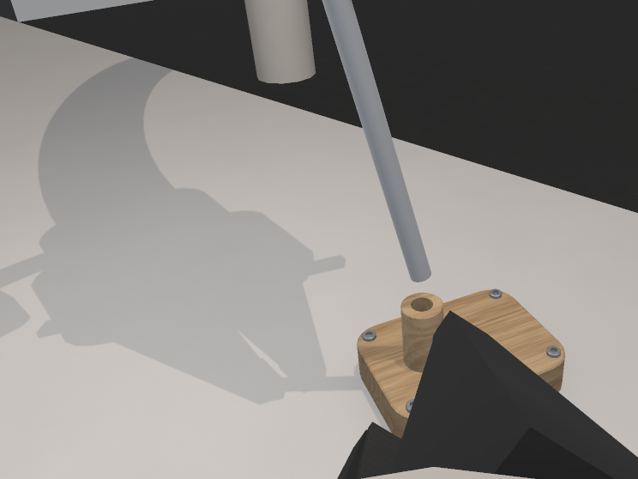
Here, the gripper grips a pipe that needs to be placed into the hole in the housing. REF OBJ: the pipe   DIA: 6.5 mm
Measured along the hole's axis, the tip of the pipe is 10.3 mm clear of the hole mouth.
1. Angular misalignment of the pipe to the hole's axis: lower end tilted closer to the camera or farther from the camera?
Farther
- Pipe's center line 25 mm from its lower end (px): (400, 206)
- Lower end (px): (420, 275)

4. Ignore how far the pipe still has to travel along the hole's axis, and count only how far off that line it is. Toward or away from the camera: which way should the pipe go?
Toward the camera
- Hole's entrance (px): (422, 304)

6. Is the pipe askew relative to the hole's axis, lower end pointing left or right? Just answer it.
Right
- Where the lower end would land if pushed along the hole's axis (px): (421, 302)
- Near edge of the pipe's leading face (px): (421, 281)
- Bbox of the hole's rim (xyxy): [410, 297, 433, 311]
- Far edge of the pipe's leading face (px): (420, 268)
